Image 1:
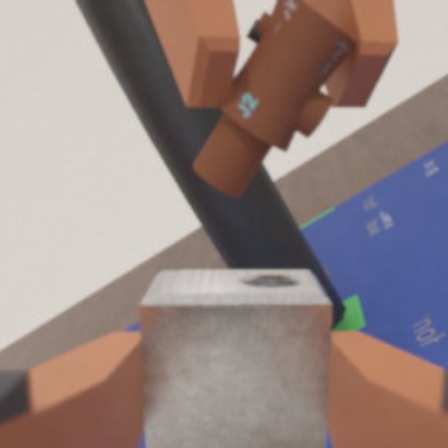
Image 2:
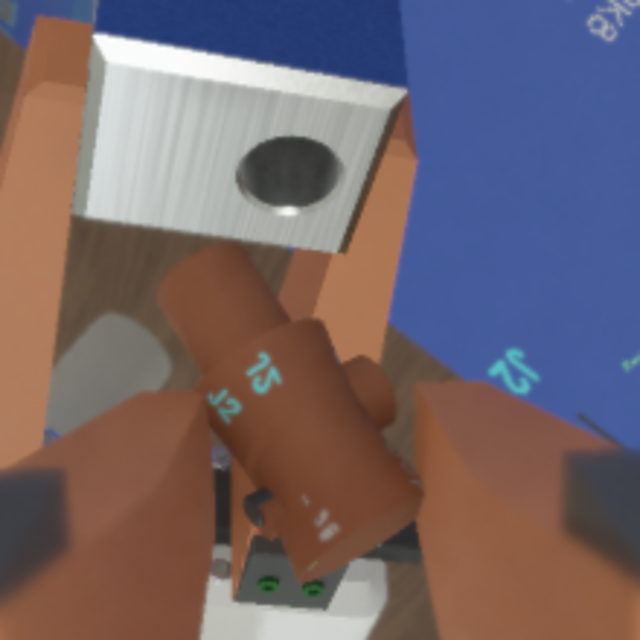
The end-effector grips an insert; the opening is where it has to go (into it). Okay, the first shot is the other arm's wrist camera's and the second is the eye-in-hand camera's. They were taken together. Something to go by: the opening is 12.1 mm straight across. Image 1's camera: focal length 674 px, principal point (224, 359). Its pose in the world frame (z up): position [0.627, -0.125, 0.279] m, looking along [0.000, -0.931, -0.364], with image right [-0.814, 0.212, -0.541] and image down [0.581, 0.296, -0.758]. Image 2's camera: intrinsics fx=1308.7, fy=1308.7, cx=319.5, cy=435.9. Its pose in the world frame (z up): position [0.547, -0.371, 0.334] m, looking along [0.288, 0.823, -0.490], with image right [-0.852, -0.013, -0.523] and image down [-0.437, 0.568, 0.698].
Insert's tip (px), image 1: (216, 181)
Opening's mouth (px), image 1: (271, 280)
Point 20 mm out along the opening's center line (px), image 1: (272, 180)
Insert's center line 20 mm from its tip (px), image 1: (273, 91)
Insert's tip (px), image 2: (199, 272)
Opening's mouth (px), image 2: (290, 177)
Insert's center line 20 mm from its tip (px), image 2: (293, 421)
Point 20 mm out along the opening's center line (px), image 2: (293, 302)
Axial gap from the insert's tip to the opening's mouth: 20 mm
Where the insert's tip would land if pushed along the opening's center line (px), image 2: (203, 147)
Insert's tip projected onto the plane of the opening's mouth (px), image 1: (217, 278)
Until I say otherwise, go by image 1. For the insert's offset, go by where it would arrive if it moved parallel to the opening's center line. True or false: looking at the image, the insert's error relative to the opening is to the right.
False
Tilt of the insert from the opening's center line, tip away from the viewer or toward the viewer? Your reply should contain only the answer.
Away
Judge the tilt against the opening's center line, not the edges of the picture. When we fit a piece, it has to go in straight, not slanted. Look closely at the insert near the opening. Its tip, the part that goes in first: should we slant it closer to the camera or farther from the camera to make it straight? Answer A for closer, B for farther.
A
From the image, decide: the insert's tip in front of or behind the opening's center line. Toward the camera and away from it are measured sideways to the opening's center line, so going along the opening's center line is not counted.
Behind
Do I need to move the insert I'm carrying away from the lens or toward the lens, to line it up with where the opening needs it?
I need to move it toward the lens.
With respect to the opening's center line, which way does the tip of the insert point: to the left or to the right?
Left
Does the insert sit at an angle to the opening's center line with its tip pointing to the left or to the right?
Left
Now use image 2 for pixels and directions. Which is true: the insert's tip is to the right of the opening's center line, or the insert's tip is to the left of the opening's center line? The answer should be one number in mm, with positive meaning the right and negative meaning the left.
-10
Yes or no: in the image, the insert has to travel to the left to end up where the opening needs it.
No
